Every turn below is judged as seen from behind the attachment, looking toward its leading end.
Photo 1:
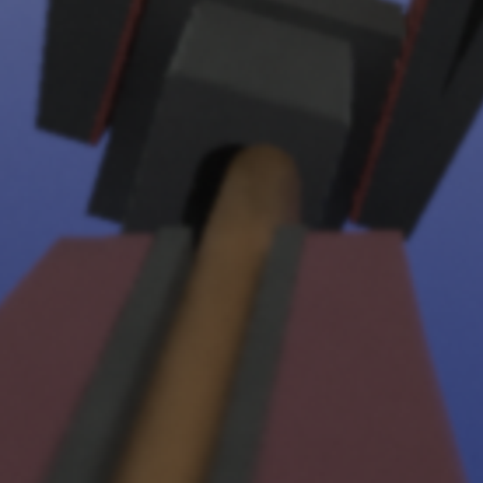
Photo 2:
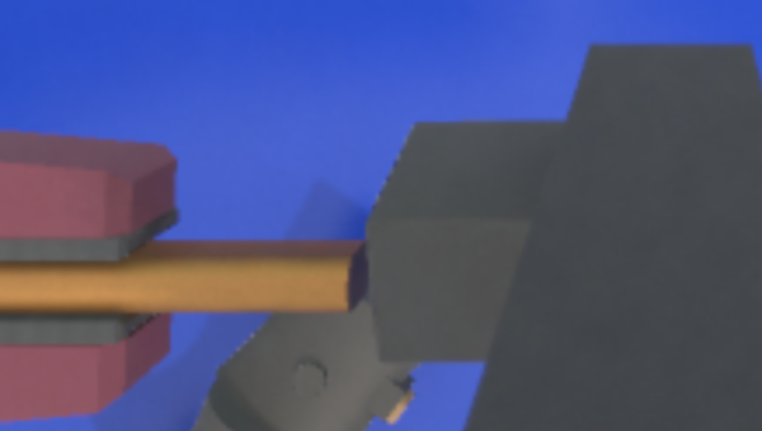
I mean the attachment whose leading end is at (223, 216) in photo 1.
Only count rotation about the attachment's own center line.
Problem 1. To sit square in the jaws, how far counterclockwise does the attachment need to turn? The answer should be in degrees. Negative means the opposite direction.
0
